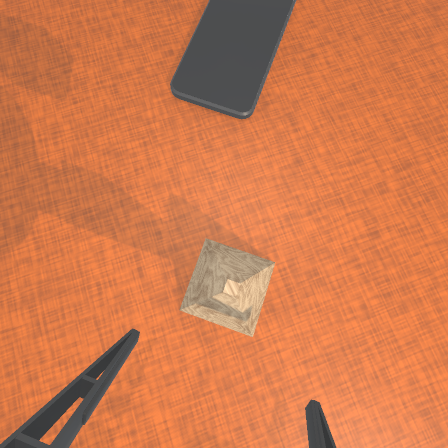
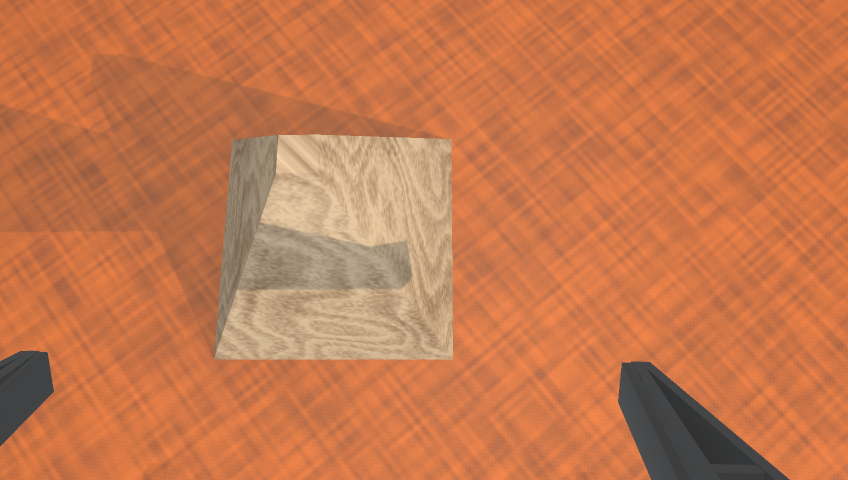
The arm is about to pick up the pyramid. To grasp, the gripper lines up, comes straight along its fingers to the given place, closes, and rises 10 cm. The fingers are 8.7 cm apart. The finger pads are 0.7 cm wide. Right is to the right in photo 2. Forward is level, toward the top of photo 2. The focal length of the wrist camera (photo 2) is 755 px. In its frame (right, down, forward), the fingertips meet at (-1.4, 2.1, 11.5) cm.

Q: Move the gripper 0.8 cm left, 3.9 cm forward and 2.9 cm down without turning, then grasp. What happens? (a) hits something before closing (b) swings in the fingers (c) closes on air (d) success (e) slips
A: d

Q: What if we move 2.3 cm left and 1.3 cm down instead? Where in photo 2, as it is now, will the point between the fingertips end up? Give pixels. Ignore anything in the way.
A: (210, 386)

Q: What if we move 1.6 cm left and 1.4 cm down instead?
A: (253, 386)

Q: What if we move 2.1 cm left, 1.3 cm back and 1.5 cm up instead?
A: (156, 462)
